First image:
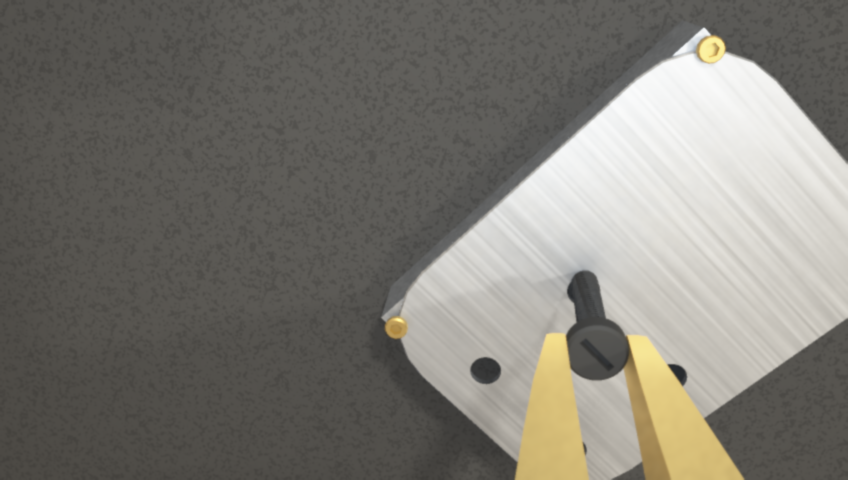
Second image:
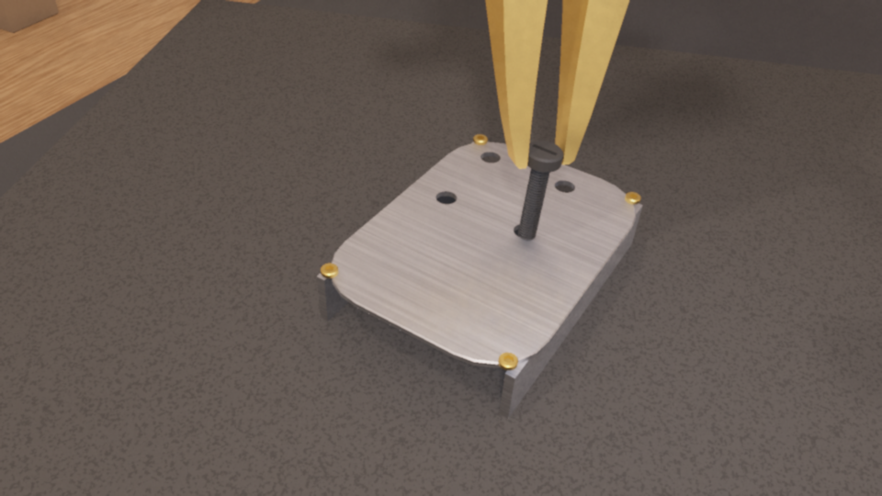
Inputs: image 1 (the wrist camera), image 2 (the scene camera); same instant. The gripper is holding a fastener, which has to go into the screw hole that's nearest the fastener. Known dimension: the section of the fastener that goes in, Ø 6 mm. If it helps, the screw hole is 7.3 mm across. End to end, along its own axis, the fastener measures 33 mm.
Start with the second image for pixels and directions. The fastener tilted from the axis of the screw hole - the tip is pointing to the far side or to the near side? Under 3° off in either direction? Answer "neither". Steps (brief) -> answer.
Tip at (526, 234)
30 mm back along its center line: (543, 157)
If it were straight, that would be at (538, 157)
The difference has a component of 0.9 px to the far side
At about 1.87 px/mm, that's 0.9 / 1.87 = 0.5 mm
Its tail end leans asin(0.5 / 30) = 1° that way, so its tip points to the near side
Final answer: neither
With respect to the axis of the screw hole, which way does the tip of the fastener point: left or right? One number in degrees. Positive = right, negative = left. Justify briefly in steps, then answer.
Tip at (526, 234)
30 mm back along its center line: (543, 157)
If it were straight, that would be at (538, 157)
The difference has a component of 4.3 px right
At about 3.39 px/mm, that's 4.3 / 3.39 = 1.3 mm
Its tail end leans asin(1.3 / 30) = 2° that way, so its tip points left
Final answer: -2
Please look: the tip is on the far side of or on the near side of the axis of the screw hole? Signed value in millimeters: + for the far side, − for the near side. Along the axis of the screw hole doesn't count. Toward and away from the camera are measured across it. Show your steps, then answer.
The second image: tip at (526, 234), screw hole at (524, 231)
The first image: tip at (584, 282), screw hole at (583, 291)
Let g be the gap along the axis, d the offset away from the second image's camera, and s the offset to the right in the second image
s ≈ 0.9 mm
In the second image it looks -1.1 mm out along the axis: 0.78 g + 0.63 d = -1.1
In the first image it looks 0.7 mm across the axis (right is positive): -0.65 d - 0.76 s = 0.7
Solving: g = 0.3 mm, d = -2.1 mm
Final answer: -2.1
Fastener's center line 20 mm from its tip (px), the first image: (591, 323)
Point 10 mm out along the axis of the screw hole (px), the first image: (589, 310)
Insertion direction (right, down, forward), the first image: [0.09, -0.35, 0.93]
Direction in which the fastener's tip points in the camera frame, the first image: [0.13, -0.35, 0.93]
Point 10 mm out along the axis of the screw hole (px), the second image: (528, 206)
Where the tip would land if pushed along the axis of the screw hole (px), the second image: (526, 235)
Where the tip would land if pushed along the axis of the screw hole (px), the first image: (584, 281)
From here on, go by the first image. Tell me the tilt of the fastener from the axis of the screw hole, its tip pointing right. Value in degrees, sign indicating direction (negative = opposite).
2
